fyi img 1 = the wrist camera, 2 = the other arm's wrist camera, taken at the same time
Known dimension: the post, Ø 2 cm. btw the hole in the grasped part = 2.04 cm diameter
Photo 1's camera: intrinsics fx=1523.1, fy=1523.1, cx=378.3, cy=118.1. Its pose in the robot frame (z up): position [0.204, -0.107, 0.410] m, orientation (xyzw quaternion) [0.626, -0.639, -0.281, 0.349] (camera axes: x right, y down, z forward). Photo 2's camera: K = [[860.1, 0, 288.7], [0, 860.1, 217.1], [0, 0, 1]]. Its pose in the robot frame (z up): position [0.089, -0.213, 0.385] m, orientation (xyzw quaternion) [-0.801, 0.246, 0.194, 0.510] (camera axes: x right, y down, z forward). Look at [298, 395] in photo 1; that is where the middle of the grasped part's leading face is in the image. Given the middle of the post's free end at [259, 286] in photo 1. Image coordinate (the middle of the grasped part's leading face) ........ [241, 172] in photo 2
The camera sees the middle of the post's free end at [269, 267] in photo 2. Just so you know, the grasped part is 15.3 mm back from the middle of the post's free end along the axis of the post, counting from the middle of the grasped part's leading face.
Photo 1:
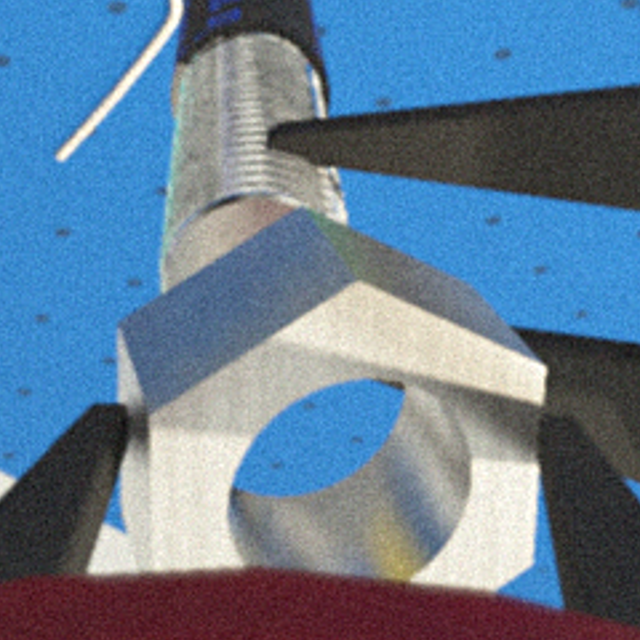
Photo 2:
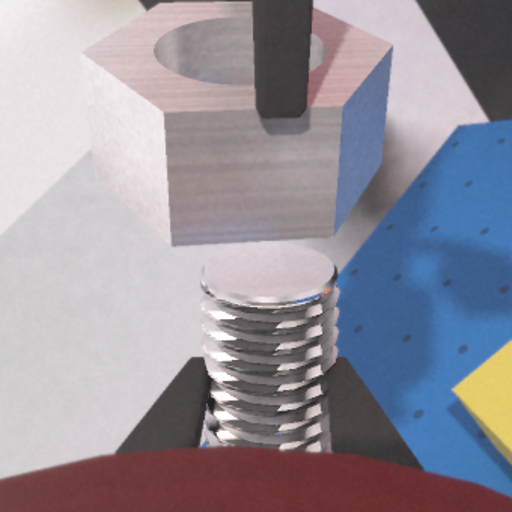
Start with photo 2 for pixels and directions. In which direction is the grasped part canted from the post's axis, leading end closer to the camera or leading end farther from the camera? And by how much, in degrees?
12° farther

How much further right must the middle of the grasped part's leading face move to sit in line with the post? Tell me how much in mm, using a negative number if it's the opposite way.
3.7

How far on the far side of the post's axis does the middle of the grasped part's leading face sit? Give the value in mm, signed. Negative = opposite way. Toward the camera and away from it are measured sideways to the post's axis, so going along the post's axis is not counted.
-3.6

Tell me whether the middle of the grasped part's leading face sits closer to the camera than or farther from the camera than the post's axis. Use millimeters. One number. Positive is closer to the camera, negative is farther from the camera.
3.6
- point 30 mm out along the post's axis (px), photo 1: [265, 438]
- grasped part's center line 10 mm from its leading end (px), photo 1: [328, 451]
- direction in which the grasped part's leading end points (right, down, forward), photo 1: [-0.30, -0.30, 0.91]
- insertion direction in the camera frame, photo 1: [-0.09, -0.30, 0.95]
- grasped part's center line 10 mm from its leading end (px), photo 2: [240, 102]
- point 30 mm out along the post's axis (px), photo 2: [269, 53]
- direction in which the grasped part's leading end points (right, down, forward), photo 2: [-0.03, 0.83, 0.55]
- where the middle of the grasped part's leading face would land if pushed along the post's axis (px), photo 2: [242, 279]
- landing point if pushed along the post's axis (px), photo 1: [292, 323]

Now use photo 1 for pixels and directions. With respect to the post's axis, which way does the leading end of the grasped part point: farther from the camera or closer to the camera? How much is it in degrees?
1° closer
